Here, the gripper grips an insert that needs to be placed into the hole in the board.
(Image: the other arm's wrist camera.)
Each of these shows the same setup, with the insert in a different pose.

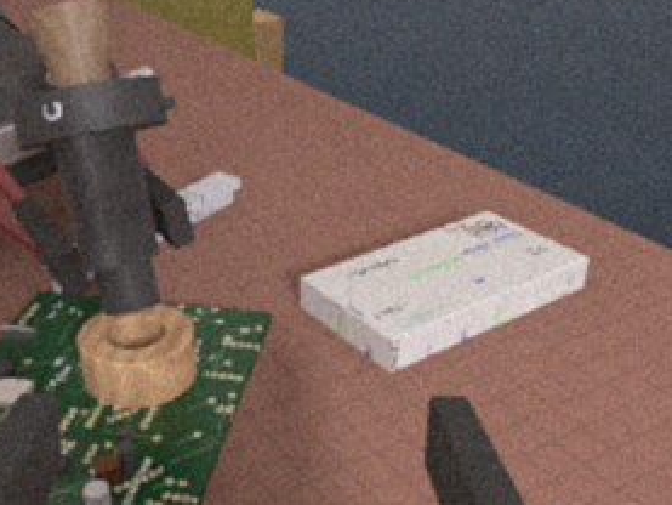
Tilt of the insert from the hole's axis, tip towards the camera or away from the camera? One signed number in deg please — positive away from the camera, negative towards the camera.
-22.9

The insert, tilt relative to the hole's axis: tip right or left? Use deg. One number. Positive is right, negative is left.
+5.0
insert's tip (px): (132, 308)
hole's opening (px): (135, 331)

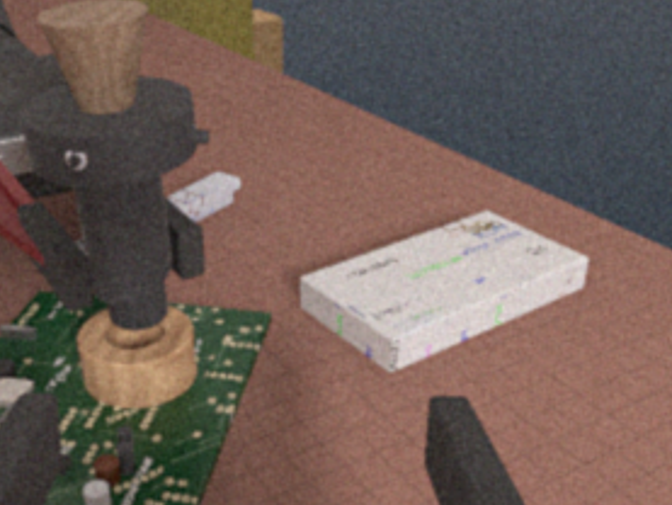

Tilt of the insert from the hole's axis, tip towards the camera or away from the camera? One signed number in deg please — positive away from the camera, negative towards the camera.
+1.6

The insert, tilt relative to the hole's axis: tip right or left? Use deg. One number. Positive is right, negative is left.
+1.5
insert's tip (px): (139, 314)
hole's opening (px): (135, 331)

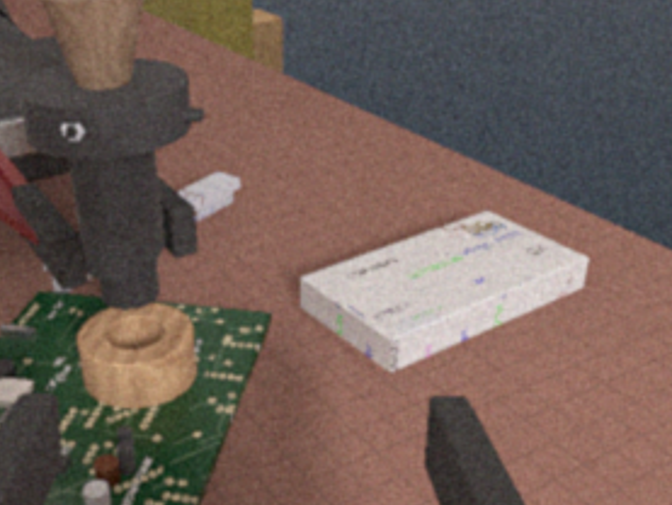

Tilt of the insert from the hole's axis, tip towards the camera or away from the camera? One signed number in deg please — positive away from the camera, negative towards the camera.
0.0

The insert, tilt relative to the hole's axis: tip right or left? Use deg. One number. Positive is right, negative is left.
0.0
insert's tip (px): (130, 295)
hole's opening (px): (135, 331)

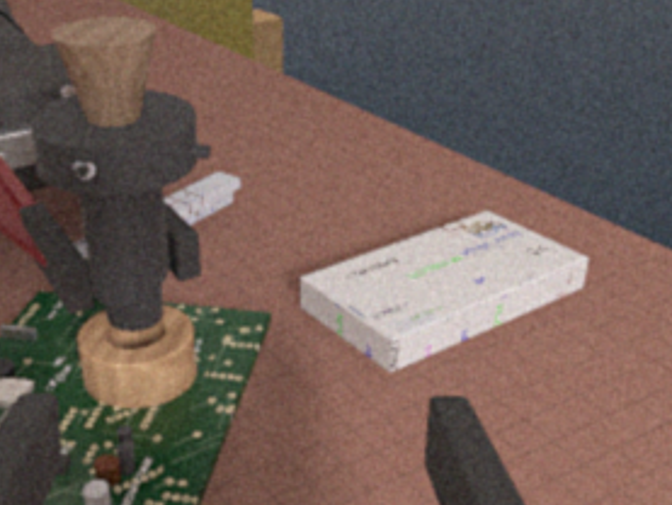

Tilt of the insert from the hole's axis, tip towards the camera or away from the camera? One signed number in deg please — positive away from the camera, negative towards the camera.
+2.3

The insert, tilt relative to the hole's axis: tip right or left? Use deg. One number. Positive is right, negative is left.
-0.7
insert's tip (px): (135, 316)
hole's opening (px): (135, 331)

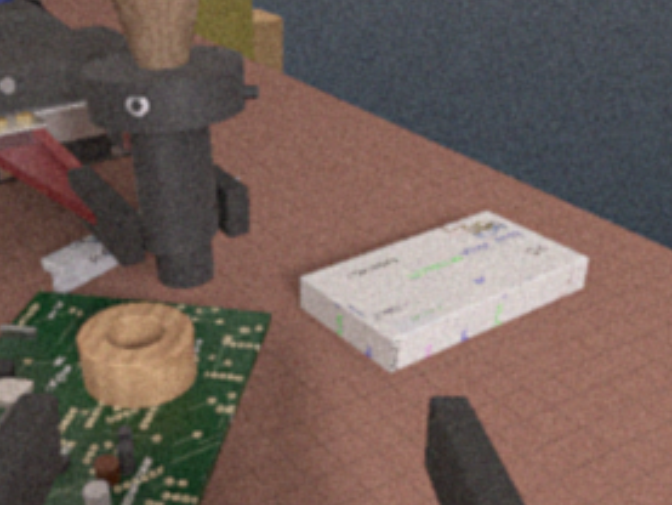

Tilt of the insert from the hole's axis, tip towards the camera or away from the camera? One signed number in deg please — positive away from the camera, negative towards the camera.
-3.2

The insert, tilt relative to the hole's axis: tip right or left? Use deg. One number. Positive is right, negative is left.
+1.2
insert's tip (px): (186, 276)
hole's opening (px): (135, 331)

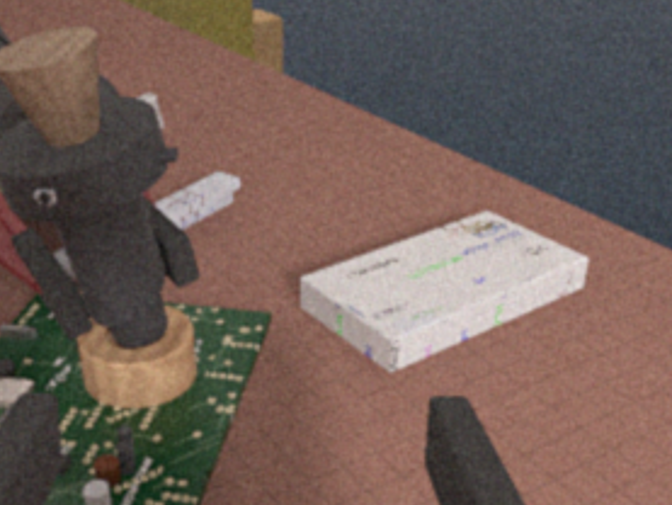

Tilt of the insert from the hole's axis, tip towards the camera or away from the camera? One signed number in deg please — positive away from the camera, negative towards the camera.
+3.1

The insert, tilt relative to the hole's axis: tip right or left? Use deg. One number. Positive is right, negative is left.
+9.9
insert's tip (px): (141, 329)
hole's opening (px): (135, 331)

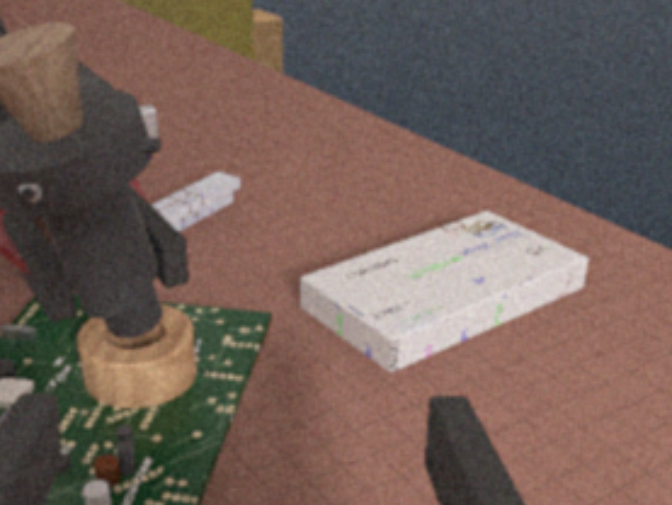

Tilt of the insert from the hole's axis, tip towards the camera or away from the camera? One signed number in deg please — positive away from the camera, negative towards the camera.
+3.2

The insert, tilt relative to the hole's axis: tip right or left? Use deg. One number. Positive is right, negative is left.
+12.5
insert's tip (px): (136, 320)
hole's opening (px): (135, 331)

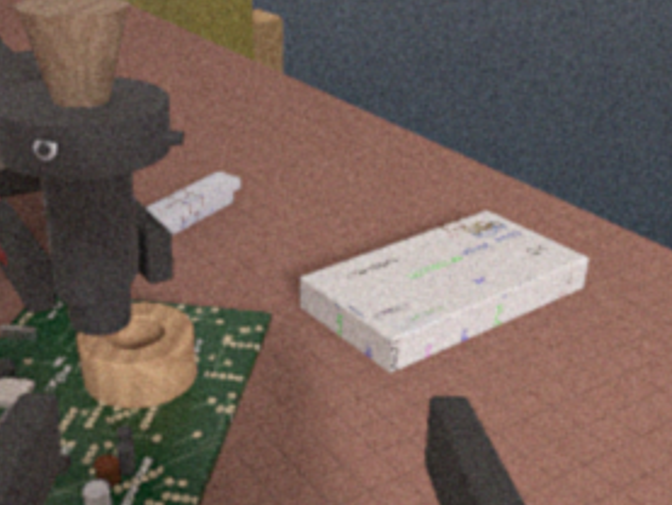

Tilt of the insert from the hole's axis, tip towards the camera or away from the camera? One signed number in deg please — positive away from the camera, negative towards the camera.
-0.9

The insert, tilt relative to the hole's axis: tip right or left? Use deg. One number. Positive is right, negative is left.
-2.7
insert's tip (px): (101, 320)
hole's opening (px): (135, 331)
